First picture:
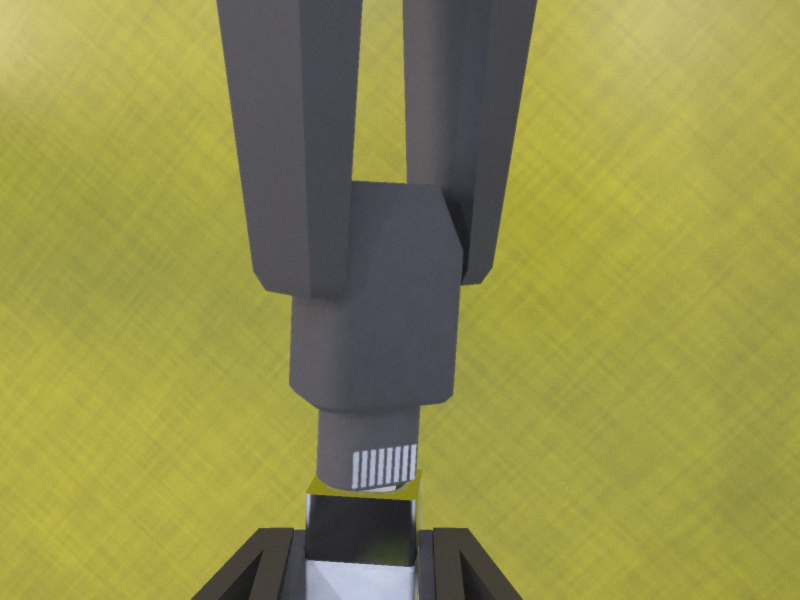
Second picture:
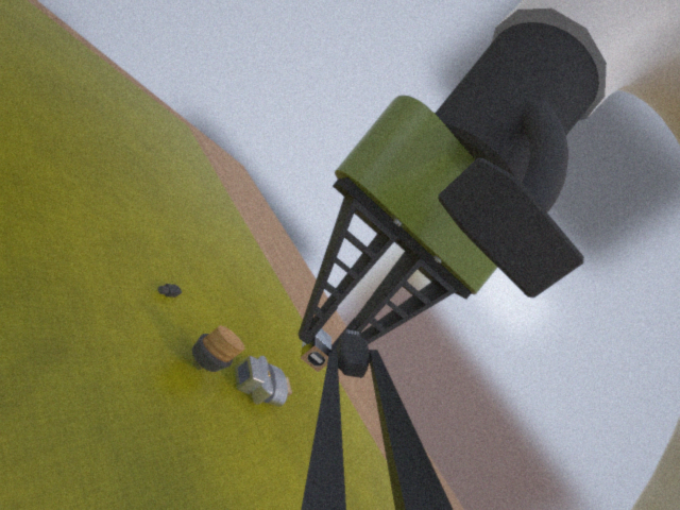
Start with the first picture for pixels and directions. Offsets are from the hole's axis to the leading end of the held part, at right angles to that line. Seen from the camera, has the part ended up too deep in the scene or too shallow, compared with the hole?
Too shallow
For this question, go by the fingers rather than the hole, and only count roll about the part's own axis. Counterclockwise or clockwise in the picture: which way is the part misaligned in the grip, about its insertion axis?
clockwise
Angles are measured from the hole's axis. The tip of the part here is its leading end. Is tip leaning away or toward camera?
away
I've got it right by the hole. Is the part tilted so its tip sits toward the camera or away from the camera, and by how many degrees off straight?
Tip away from the camera, 2°
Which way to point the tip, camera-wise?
Toward the camera.
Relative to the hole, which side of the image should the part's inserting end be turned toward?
Right
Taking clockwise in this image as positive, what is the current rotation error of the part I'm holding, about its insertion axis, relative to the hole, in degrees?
-34°
